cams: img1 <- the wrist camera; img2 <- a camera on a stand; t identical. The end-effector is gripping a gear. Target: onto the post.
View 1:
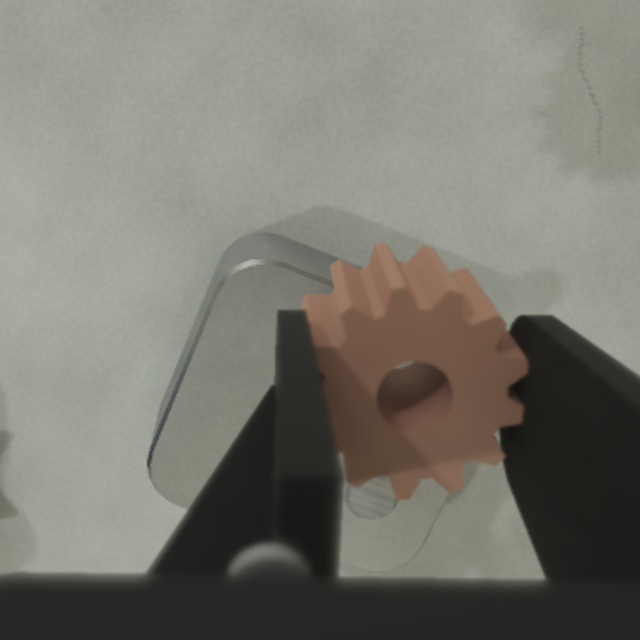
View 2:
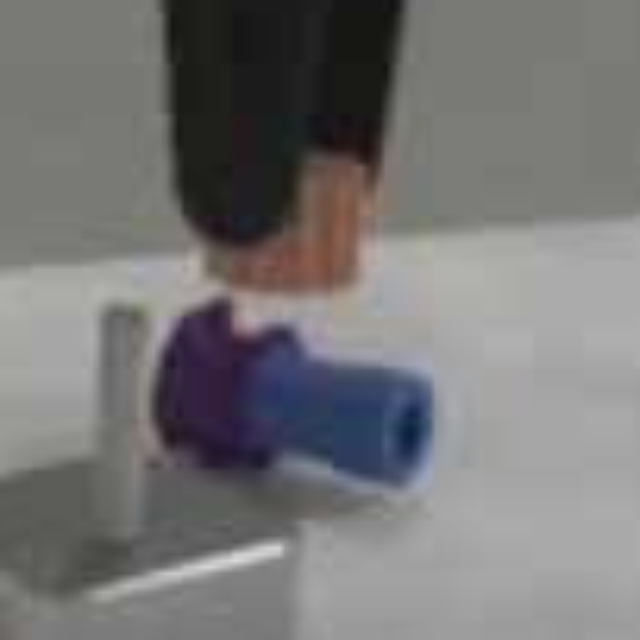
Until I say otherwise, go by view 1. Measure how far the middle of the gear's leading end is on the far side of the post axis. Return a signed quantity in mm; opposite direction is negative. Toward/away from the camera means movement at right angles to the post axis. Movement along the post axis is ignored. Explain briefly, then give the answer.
View 1: leading end at [394, 338], post at [372, 497]
View 2: leading end at [281, 276], post at [125, 309]
Let g be the gap along the axis, d the offset away from view 1's camera, and s the offset to the right in view 1
s ≈ 8.9 mm
In view 1 it looks -19.3 mm out along the axis: 0.5 g + 0.86 d - 0.05 s = -19.3
In view 2 it looks 6.2 mm out along the axis: 0.96 g + 0.08 d - 0.29 s = 6.2
Solving: g = 11.5 mm, d = -28.6 mm
Answer: -28.6
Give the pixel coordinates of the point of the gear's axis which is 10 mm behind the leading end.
[404, 367]
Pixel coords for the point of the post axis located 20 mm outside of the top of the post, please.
[389, 574]
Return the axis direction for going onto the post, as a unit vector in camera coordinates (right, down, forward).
[-0.01, -0.29, 0.96]
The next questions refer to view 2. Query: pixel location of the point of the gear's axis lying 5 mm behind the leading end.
[282, 246]
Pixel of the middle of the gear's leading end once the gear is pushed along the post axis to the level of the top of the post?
[278, 343]
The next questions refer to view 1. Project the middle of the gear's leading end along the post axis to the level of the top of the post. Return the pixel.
[383, 309]
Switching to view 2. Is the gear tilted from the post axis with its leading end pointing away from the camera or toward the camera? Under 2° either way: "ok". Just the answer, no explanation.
ok
